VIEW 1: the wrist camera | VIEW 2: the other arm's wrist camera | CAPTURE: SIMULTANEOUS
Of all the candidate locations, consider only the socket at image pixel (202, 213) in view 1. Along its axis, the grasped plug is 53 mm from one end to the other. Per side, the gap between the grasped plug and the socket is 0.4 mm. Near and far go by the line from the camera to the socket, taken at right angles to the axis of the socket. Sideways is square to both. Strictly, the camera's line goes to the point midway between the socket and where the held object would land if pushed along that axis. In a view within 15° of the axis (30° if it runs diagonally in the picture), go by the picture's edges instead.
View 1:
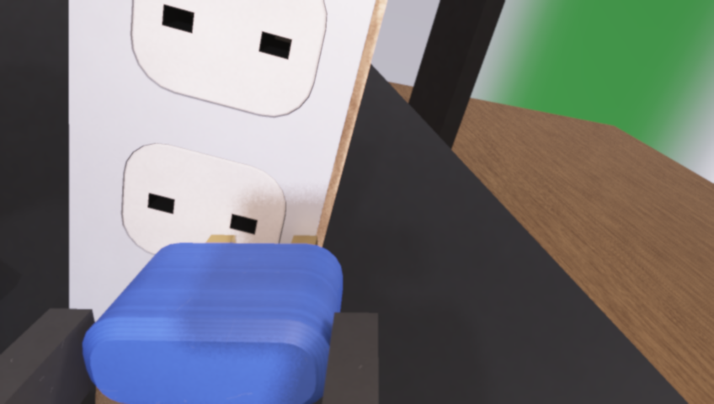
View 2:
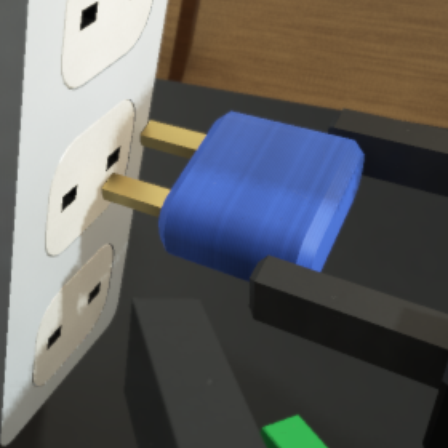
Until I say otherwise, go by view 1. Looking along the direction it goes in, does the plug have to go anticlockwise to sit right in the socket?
No
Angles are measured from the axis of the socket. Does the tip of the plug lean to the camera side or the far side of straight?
It leans to the far side, by 5°.
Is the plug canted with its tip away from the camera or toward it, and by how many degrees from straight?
Tip away from the camera, 5°
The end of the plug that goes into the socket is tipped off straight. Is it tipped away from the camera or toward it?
away
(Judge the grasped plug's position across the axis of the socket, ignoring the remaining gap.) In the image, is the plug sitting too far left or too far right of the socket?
Right
